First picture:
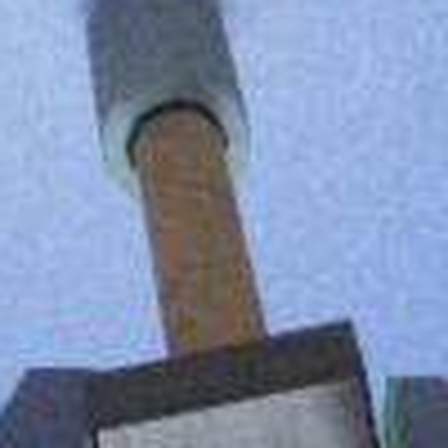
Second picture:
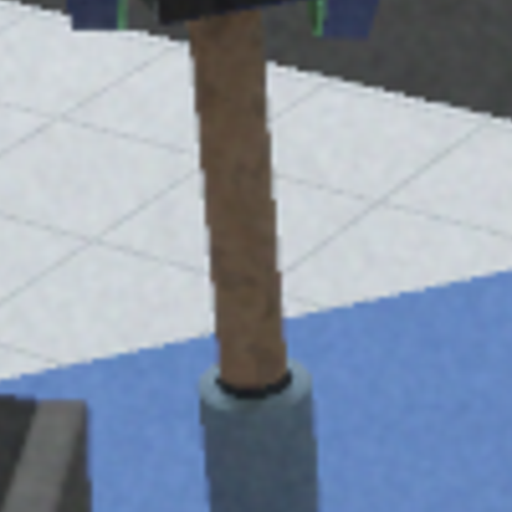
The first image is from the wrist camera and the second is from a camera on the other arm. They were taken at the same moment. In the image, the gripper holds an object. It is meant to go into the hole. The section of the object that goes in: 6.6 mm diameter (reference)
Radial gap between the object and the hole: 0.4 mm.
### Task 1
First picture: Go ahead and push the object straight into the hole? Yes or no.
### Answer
Yes. It's lined up and straight, so guide it straight in.
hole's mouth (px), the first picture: [176, 145]
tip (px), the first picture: [178, 152]
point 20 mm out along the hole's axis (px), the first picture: [204, 282]
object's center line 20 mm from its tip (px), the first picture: [207, 291]
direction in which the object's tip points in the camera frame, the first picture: [-0.17, -0.41, 0.90]
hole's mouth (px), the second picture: [254, 379]
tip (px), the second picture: [253, 369]
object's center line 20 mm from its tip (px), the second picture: [237, 178]
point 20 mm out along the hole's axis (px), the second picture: [239, 189]
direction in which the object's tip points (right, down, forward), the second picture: [0.04, 0.79, 0.61]
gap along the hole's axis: 1 mm
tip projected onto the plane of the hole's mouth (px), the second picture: [254, 379]
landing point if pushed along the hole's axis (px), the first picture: [177, 145]
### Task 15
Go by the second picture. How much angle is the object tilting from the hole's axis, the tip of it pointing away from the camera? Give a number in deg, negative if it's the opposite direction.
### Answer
0
